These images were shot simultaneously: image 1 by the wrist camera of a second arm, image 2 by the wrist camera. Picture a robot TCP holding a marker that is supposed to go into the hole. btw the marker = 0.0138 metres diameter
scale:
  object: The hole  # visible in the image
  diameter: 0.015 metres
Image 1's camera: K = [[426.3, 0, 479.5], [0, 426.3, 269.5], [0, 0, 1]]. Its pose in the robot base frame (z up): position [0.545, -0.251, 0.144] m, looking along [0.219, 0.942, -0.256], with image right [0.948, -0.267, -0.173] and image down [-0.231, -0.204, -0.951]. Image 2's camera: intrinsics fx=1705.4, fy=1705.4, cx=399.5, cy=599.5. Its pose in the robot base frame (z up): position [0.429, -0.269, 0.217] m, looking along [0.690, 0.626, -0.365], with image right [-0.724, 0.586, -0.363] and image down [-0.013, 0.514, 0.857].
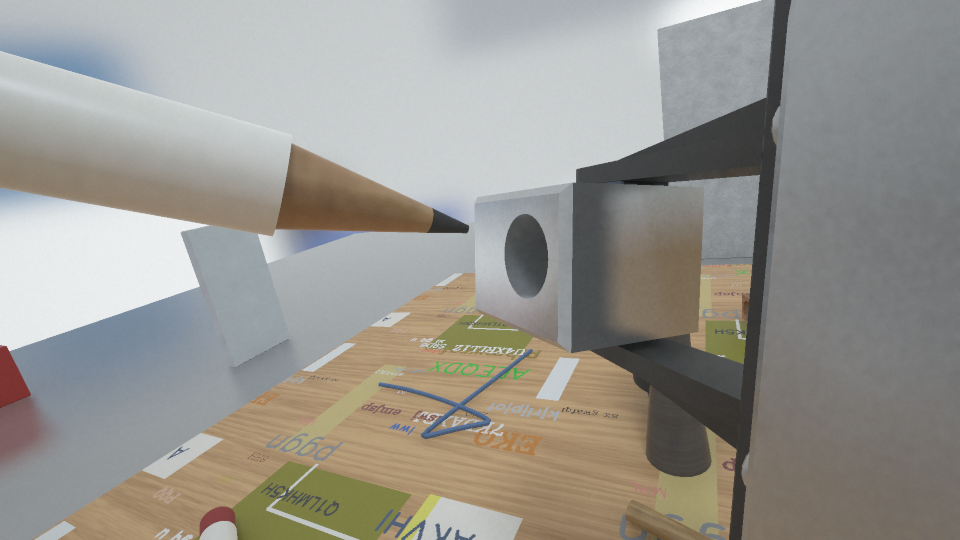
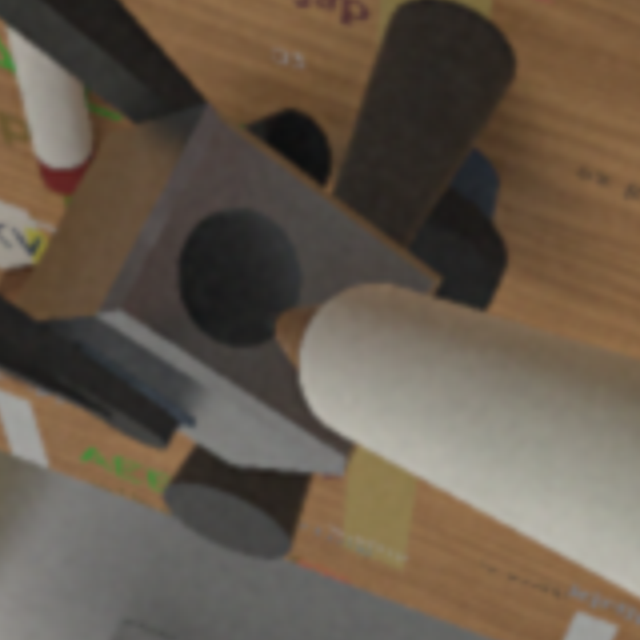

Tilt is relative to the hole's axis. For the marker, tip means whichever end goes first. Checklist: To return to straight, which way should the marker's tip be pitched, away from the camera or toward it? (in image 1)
The tip should be pitched 4° toward the camera.
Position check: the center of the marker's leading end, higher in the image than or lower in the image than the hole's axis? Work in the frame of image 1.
higher
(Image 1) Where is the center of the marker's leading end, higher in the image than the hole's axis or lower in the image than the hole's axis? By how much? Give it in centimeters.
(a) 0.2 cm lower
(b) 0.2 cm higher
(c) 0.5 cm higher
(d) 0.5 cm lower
c
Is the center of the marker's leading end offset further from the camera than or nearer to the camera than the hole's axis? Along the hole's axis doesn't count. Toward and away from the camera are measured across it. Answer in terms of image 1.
further
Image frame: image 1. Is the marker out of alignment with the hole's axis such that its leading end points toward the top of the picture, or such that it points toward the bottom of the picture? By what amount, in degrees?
down, 12 degrees
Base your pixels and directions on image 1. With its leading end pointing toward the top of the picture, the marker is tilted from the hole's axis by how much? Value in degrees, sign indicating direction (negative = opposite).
-12
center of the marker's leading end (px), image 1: [467, 229]
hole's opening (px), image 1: [524, 256]
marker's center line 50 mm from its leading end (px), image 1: [72, 137]
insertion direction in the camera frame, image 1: [0.91, -0.06, 0.42]
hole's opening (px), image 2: [240, 278]
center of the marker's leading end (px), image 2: [272, 320]
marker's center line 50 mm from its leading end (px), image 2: [473, 404]
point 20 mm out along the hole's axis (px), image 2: [331, 268]
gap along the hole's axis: 1.0 cm
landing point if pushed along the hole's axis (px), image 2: [227, 322]
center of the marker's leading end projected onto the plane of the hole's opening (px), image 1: [521, 228]
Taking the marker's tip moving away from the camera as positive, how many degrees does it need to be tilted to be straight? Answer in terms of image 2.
-10°
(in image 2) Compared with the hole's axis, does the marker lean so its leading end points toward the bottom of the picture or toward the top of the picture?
up
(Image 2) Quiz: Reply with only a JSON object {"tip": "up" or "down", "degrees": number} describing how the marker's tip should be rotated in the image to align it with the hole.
{"tip": "down", "degrees": 8}
